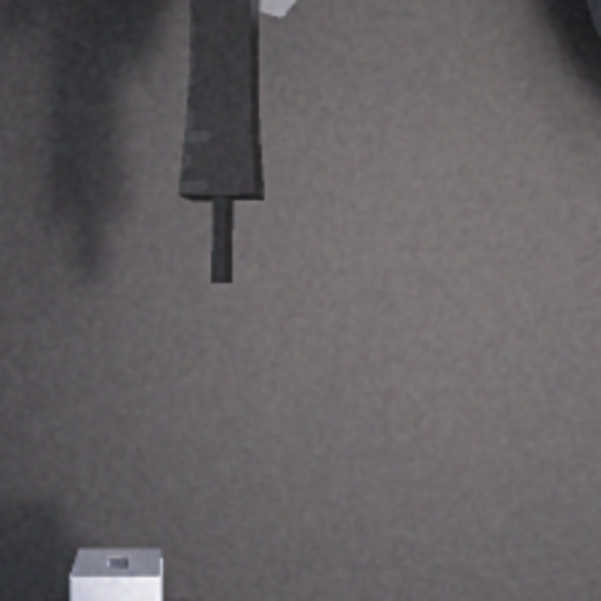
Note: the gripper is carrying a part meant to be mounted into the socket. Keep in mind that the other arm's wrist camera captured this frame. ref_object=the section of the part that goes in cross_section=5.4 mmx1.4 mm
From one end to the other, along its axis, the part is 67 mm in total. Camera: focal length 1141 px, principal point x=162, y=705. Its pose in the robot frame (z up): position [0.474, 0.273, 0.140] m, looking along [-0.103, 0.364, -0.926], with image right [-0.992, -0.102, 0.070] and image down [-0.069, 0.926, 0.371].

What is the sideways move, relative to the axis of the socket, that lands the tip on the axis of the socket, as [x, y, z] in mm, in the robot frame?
[10.9, 1.1, 0.6]
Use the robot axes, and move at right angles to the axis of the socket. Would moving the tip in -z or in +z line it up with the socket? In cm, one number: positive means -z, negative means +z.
-0.06
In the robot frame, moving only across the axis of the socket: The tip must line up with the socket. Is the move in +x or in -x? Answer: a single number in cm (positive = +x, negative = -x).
1.09
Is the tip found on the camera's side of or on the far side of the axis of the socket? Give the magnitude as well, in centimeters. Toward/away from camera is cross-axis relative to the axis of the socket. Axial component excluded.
Far side, 0.14 cm
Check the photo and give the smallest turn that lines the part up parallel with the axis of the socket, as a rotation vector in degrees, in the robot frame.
[0, 0, 0]
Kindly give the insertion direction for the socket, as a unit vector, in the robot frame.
[-0.10, 0.99, 0.04]
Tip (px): x=221, y=283
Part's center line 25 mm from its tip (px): x=225, y=2
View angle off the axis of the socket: 78°
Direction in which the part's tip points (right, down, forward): [0.00, 0.94, 0.34]
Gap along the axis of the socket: 2.86 cm
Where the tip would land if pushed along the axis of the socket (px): x=216, y=559
